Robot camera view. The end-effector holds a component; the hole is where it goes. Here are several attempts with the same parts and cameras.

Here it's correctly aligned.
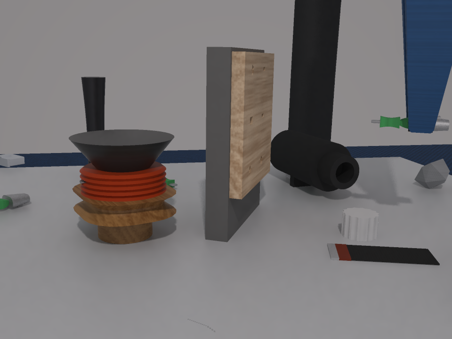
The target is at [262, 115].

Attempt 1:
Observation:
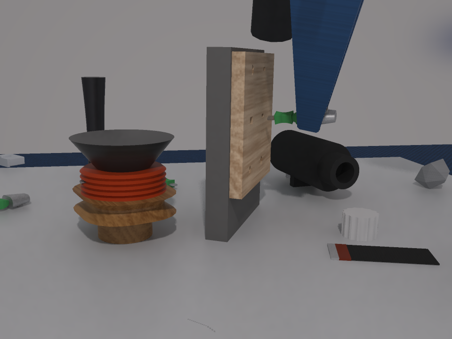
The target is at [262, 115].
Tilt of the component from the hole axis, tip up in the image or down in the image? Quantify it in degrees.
Down, 4°
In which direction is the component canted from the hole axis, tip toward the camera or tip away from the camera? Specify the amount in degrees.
Away, 4°
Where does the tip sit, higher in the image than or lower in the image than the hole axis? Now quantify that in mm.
Lower, 1.2 mm
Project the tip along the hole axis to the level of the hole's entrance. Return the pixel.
[263, 117]
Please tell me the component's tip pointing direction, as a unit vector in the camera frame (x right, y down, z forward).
[-0.94, -0.01, 0.34]
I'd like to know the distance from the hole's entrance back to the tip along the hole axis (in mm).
2.9 mm

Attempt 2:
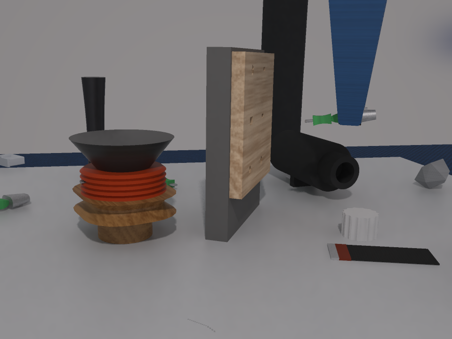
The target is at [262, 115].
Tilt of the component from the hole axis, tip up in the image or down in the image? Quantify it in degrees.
Down, 8°
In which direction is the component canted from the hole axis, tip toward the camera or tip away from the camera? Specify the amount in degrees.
Toward, 4°
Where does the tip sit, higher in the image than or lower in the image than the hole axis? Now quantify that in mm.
Lower, 2.0 mm
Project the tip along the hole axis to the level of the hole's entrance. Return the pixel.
[263, 119]
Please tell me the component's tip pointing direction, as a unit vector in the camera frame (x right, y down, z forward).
[-0.97, 0.07, 0.22]
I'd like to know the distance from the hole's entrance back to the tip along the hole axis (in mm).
25.2 mm

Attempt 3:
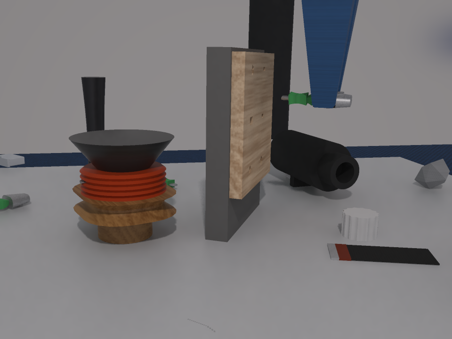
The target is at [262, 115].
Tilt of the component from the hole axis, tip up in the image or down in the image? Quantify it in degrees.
Up, 1°
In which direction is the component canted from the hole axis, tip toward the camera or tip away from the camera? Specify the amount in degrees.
Away, 3°
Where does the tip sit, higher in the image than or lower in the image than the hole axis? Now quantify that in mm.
Higher, 11.2 mm
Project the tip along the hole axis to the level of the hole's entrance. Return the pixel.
[264, 96]
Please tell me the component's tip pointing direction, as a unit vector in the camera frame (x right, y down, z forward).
[-0.94, -0.10, 0.33]
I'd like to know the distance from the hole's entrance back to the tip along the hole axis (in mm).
10.8 mm

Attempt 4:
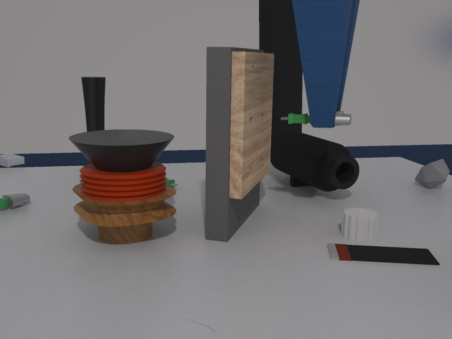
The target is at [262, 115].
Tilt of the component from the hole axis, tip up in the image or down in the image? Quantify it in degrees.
Down, 2°
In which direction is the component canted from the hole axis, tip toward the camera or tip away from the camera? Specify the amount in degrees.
Away, 3°
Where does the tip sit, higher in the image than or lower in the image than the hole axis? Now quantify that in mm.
Lower, 1.1 mm
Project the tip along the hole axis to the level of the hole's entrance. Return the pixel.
[262, 117]
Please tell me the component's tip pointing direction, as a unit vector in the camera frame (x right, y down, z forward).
[-0.94, -0.05, 0.33]
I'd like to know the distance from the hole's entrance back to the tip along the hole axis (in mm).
11.4 mm

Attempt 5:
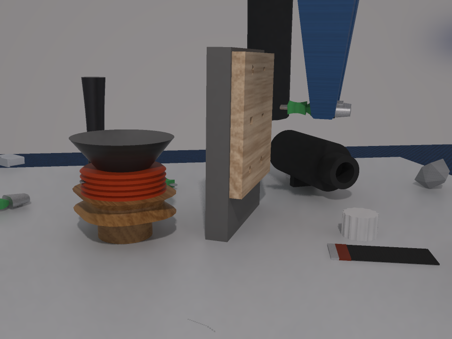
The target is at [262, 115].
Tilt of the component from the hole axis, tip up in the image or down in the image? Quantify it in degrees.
0°
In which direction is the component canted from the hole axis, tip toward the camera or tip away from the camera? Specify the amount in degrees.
0°
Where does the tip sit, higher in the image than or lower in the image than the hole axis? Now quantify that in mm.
Higher, 5.6 mm
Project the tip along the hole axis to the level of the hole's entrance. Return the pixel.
[261, 106]
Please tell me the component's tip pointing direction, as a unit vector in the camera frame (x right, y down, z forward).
[-0.96, -0.08, 0.28]
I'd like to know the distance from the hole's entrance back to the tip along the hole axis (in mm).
11.1 mm

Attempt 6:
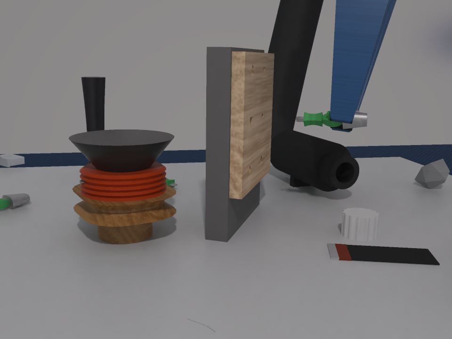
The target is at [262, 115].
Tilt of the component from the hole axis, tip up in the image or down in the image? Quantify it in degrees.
Down, 2°
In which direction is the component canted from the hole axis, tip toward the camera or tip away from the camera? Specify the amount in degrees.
Away, 1°
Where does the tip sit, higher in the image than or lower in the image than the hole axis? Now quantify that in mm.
Lower, 1.1 mm
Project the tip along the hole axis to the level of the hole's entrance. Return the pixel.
[262, 117]
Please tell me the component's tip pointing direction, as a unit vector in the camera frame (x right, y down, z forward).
[-0.96, -0.04, 0.29]
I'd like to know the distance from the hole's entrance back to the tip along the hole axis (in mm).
20.4 mm

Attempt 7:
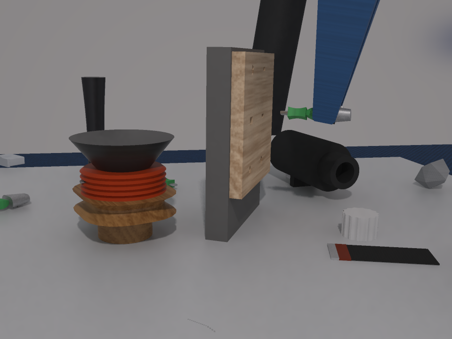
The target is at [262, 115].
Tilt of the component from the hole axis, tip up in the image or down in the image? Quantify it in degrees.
Down, 1°
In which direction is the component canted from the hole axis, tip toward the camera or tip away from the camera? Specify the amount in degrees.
Away, 1°
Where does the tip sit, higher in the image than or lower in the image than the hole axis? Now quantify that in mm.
Higher, 2.1 mm
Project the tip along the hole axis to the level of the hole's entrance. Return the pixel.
[261, 112]
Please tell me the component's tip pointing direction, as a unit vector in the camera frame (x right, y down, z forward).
[-0.95, -0.06, 0.30]
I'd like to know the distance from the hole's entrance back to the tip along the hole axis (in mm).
11.3 mm
